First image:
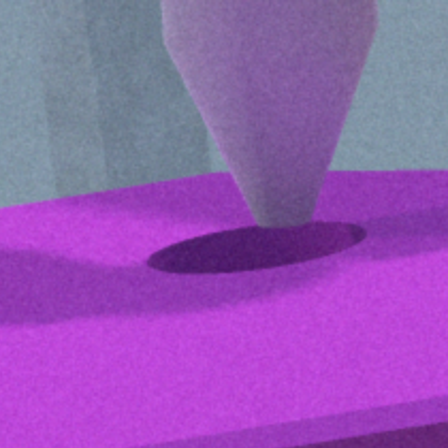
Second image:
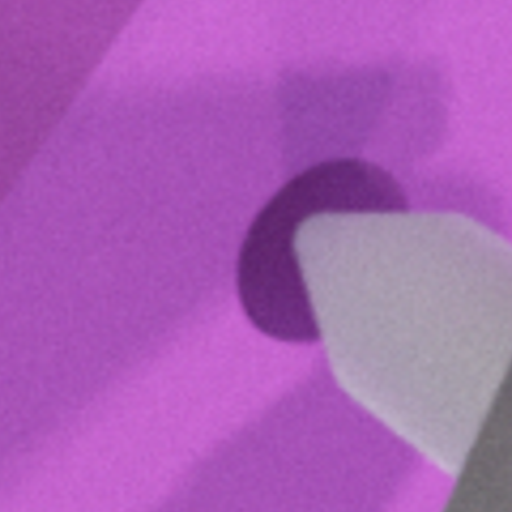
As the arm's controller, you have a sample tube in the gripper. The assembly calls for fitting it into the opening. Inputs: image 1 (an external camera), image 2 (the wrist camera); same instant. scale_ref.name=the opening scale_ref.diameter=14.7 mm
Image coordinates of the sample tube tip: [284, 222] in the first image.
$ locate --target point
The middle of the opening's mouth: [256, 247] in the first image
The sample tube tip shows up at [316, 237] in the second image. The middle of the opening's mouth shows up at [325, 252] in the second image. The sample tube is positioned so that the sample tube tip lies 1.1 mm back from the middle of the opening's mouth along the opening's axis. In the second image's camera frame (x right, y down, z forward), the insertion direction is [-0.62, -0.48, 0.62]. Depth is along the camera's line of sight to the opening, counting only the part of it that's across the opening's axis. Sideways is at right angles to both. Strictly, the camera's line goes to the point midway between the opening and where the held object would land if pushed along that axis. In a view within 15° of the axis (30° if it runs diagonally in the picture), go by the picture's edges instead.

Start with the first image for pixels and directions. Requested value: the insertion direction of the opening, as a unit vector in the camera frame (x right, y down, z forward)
[0.16, 0.95, 0.26]
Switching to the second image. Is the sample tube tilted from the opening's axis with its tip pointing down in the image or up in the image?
Down
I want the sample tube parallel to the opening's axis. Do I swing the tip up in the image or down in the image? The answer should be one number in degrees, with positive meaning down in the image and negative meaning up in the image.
-1.7
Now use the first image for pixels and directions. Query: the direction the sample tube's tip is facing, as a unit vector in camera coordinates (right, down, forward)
[0.10, 0.96, 0.25]
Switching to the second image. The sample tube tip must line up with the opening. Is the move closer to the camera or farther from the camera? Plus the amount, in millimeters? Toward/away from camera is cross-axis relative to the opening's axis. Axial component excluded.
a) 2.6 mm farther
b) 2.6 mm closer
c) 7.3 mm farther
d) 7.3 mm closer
a
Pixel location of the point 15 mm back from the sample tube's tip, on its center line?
[438, 326]
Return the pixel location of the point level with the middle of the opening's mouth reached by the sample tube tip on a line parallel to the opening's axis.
[307, 230]
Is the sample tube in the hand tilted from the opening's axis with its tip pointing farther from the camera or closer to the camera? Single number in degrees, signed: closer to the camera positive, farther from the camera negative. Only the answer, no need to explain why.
-2.5
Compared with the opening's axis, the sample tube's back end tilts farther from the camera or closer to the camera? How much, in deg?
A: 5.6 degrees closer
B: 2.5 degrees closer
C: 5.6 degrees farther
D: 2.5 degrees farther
B
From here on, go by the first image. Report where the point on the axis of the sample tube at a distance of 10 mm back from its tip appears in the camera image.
[273, 73]
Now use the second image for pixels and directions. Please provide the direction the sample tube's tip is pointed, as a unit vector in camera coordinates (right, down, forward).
[-0.62, -0.43, 0.65]
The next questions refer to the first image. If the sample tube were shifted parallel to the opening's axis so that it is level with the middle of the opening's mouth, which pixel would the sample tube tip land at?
[286, 237]
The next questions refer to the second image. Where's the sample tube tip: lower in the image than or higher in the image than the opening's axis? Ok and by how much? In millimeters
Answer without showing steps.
0.4 mm higher
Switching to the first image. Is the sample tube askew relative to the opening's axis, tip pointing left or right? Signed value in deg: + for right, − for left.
-3.0
